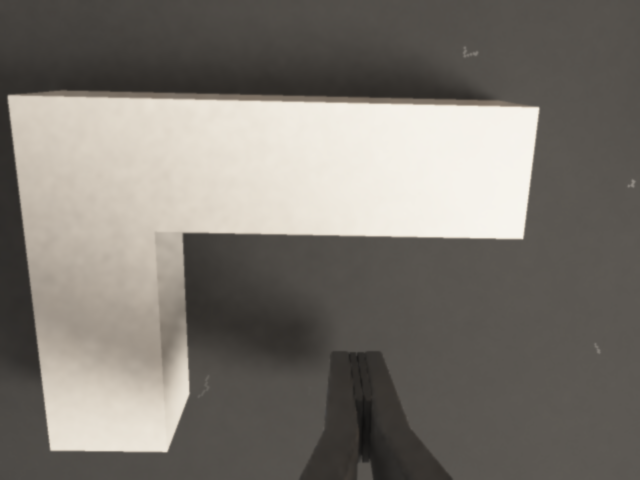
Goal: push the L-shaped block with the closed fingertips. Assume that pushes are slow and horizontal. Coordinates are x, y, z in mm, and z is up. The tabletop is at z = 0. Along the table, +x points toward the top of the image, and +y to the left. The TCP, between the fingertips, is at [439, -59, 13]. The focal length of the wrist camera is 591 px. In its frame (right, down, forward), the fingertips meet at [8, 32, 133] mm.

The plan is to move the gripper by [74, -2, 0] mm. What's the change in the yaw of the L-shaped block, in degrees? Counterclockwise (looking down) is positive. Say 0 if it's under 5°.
41

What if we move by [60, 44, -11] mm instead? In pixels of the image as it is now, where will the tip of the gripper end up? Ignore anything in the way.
[151, 104]
